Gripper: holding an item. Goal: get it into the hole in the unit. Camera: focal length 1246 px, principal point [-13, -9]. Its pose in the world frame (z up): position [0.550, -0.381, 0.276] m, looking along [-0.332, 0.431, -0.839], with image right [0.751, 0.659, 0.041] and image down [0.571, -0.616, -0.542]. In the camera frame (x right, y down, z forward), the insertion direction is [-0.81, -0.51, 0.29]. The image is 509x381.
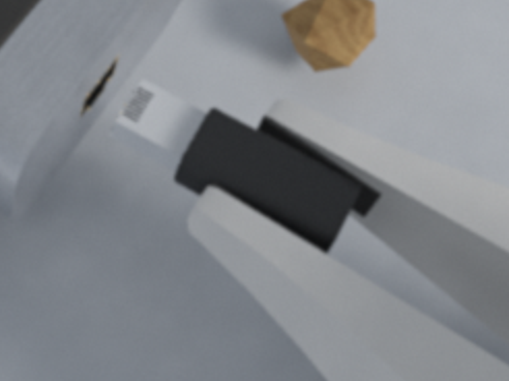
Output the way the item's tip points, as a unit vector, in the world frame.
[-0.98, -0.17, 0.00]

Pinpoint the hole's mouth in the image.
[99, 86]

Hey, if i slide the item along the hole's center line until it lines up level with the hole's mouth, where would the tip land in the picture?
[97, 89]

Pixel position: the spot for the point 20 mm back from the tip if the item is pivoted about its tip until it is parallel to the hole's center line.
[210, 161]

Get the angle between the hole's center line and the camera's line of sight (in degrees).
80

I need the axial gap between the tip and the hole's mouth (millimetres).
6.8

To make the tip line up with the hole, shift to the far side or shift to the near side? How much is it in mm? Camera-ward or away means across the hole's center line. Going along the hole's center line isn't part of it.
Can't tell exactly from this view: somewhere between 6.0 mm to the near side and 4.0 mm to the far side. I'd look again from closer, or from another side.

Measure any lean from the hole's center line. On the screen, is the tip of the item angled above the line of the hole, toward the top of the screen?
No

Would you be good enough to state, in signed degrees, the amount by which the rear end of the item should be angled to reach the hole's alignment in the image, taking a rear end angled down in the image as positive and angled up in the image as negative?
+4°

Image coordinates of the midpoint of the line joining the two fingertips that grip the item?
[232, 159]
